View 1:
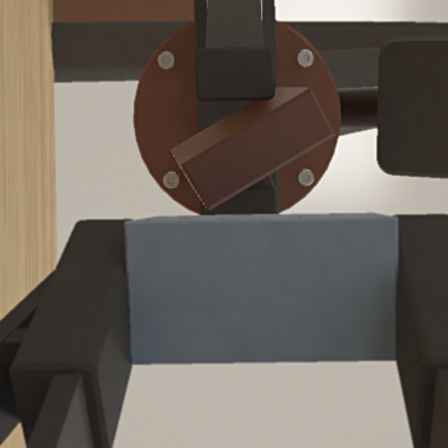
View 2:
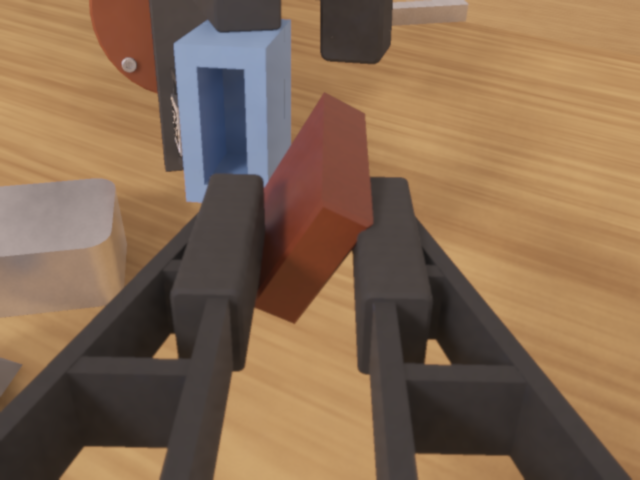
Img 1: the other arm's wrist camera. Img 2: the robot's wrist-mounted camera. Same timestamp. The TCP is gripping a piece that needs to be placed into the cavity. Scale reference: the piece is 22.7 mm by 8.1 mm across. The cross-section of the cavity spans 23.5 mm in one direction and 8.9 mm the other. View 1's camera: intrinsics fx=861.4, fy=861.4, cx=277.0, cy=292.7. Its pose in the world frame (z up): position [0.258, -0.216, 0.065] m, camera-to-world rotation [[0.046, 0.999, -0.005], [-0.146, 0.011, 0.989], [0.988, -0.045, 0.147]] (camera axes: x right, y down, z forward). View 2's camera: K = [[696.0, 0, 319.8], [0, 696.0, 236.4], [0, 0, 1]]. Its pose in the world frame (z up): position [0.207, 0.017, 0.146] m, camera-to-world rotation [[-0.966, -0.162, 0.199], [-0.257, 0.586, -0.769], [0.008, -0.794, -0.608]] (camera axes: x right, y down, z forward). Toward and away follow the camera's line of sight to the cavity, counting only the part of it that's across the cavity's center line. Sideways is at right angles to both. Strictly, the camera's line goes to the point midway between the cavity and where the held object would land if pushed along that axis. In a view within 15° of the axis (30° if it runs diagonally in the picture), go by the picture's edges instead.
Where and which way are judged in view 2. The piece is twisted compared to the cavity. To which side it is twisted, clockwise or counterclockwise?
Clockwise
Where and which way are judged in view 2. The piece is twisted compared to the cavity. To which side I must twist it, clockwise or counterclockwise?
Counterclockwise
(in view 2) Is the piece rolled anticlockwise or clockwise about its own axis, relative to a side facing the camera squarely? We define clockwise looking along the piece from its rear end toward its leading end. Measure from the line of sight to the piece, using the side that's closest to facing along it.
Clockwise
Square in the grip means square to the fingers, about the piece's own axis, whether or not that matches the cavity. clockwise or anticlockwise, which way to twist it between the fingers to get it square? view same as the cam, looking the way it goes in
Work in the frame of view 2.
anticlockwise
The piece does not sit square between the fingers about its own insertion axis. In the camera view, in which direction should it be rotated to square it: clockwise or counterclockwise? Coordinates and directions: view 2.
Counterclockwise
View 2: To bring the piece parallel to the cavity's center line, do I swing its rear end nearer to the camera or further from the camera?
Nearer
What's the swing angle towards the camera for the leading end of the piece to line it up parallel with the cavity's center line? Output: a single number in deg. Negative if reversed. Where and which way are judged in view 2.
-5
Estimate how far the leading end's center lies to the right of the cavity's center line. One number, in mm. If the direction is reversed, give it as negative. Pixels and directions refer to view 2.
15.9
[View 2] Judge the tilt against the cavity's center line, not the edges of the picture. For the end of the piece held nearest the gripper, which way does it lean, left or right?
right
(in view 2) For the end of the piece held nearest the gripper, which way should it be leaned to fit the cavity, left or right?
left
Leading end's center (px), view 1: (259, 150)
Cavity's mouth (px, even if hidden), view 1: (266, 271)
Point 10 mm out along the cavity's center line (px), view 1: (267, 266)
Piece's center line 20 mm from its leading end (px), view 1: (242, 141)
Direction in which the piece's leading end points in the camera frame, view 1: [0.17, 0.23, -0.96]
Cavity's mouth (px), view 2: (223, 129)
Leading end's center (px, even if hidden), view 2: (312, 150)
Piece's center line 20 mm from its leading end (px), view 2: (309, 217)
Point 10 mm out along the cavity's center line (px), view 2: (208, 148)
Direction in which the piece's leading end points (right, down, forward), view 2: [0.02, -0.62, 0.78]
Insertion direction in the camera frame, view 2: [0.14, -0.47, 0.87]
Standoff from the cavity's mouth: 5.4 mm
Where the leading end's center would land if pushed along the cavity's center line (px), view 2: (316, 139)
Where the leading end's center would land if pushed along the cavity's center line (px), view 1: (258, 148)
